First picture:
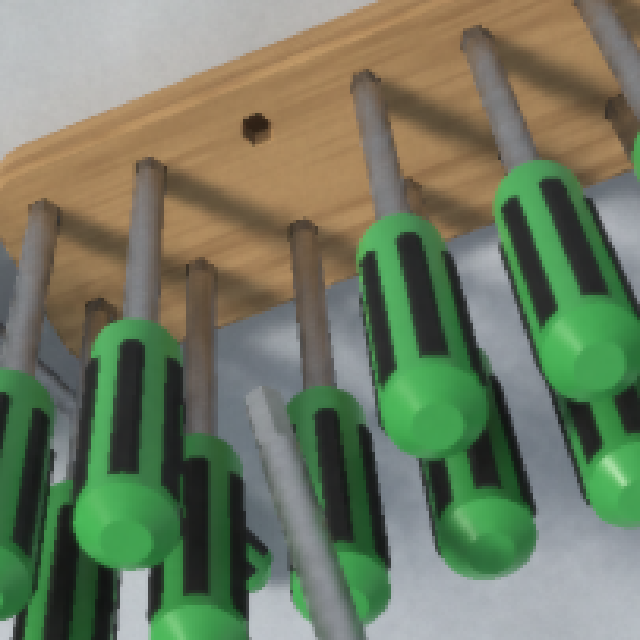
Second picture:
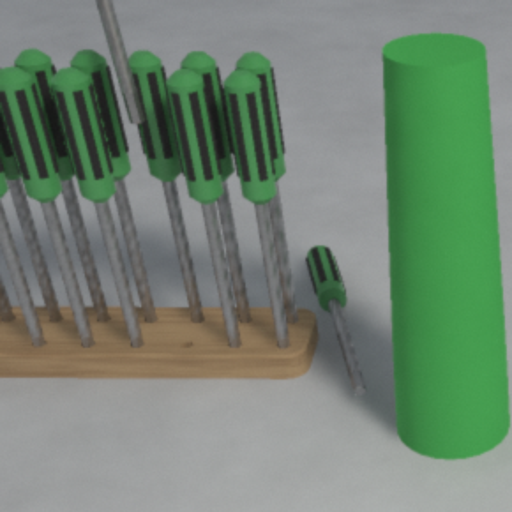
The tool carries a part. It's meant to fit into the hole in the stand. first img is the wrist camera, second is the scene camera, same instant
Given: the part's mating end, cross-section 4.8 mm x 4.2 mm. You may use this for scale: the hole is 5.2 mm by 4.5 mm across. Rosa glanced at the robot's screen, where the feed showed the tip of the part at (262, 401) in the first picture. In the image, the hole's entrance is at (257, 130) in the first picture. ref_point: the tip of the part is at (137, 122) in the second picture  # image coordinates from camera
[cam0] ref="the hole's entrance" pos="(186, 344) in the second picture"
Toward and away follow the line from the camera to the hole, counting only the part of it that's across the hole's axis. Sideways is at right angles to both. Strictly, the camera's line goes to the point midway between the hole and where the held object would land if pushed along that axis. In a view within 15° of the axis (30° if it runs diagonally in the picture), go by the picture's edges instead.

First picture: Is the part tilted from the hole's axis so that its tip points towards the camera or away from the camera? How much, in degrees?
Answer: Towards, 5.8°
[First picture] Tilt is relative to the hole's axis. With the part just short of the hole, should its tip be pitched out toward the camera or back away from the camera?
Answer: Back away from the camera
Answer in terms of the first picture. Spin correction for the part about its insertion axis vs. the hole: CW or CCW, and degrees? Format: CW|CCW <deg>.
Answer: CW 12.9
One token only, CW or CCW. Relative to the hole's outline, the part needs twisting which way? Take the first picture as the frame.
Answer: CW
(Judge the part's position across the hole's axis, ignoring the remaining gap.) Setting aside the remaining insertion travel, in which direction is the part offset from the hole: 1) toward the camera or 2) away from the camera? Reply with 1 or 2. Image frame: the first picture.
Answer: 1
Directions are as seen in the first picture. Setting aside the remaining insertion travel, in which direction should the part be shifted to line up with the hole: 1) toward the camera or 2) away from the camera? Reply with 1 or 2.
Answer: 2
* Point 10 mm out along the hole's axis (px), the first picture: (258, 154)
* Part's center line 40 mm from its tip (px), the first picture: (337, 627)
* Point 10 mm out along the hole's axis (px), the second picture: (181, 322)
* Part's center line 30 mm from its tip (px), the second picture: (111, 28)
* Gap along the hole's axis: 88.8 mm
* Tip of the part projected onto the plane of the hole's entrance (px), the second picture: (187, 346)
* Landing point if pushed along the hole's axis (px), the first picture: (248, 123)
